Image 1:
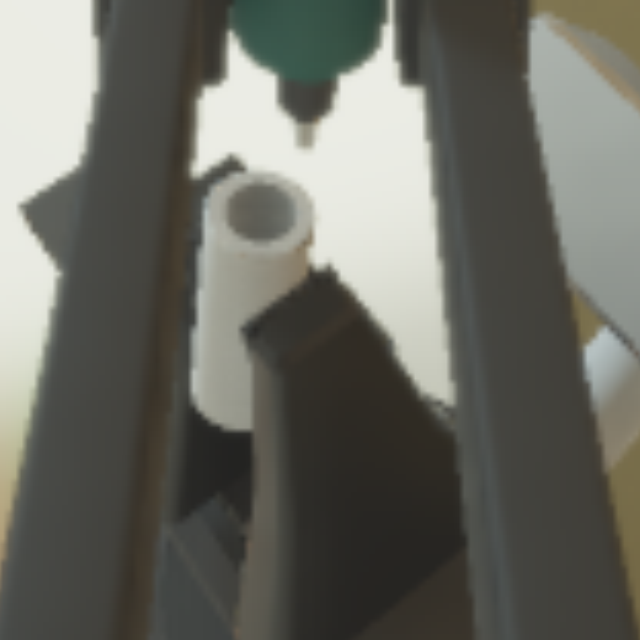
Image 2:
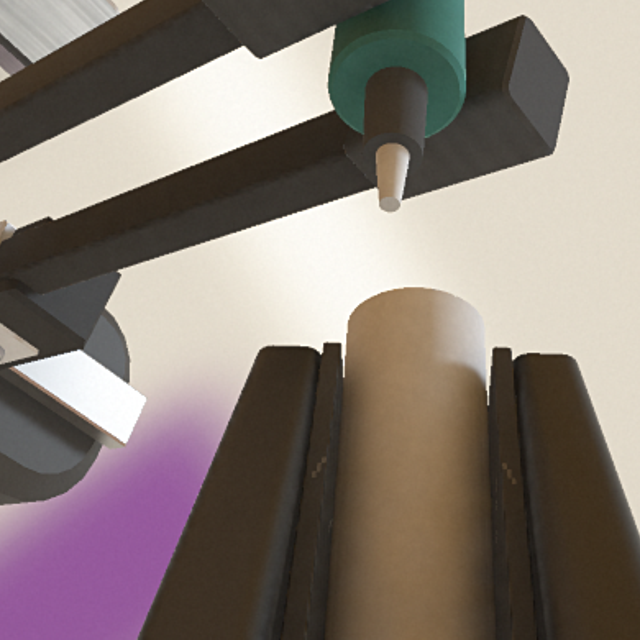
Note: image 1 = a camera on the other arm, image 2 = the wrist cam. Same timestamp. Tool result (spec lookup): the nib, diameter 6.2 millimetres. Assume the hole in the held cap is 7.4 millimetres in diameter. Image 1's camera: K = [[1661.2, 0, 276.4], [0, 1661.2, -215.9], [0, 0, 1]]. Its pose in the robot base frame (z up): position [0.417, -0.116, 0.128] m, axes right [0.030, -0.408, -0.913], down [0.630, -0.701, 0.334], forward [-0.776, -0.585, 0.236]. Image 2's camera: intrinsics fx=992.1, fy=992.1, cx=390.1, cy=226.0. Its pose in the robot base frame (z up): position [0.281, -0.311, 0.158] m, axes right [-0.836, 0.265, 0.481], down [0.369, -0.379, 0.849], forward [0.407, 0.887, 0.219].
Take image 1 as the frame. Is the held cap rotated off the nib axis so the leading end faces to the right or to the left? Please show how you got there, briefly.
Leading end at (260, 212)
20 mm back along its center line: (247, 332)
If it were straight, that would be at (259, 326)
The difference has a component of 12.2 px to the left
At about 9.34 px/mm, that's 12.2 / 9.34 = 1.3 mm
Its back end leans asin(1.3 / 20) = 4° that way, so its leading end points to the right
Final answer: right

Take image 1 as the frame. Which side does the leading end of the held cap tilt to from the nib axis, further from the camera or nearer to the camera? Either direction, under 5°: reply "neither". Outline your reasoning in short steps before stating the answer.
Leading end at (260, 212)
20 mm back along its center line: (247, 332)
If it were straight, that would be at (259, 326)
The difference has a component of 6.0 px nearer to the camera
At about 8.27 px/mm, that's 6.0 / 8.27 = 0.7 mm
Its back end leans asin(0.7 / 20) = 2° that way, so its leading end points further from the camera
Final answer: neither
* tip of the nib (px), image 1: (304, 144)
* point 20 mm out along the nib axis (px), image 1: (300, 268)
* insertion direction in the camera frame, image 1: [0.01, -0.78, -0.63]
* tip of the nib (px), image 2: (389, 204)
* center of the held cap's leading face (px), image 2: (415, 327)
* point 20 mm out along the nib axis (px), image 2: (378, 393)
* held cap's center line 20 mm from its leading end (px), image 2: (411, 567)
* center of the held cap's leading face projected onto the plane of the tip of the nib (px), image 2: (418, 232)
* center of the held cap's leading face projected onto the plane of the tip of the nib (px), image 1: (261, 142)
